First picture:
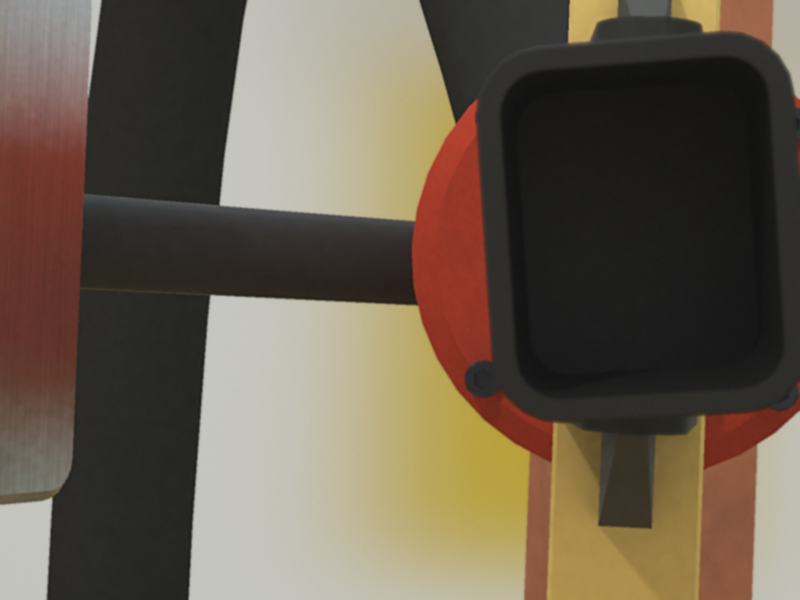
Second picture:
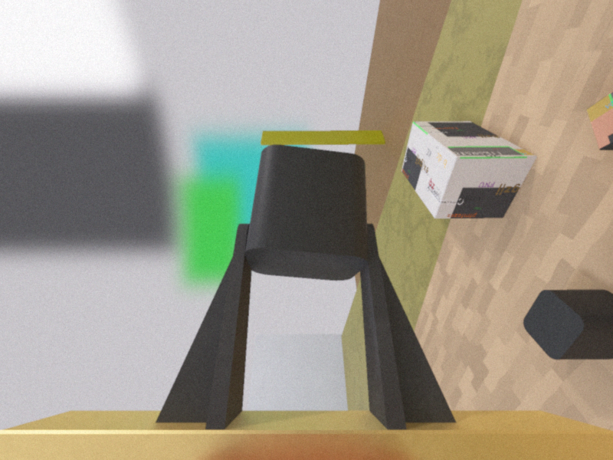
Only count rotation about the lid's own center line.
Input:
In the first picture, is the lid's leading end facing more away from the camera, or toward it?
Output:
toward
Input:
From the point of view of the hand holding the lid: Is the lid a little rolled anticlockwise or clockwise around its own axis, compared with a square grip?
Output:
clockwise
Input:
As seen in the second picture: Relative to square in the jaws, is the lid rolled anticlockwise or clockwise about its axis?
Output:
clockwise
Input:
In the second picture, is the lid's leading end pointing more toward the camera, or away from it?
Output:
away
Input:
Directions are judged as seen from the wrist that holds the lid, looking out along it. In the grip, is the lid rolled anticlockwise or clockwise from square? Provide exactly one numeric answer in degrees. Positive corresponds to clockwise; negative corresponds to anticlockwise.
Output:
5.8
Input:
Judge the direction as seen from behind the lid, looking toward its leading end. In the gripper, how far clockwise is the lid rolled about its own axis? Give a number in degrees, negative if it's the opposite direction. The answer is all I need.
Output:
5.8
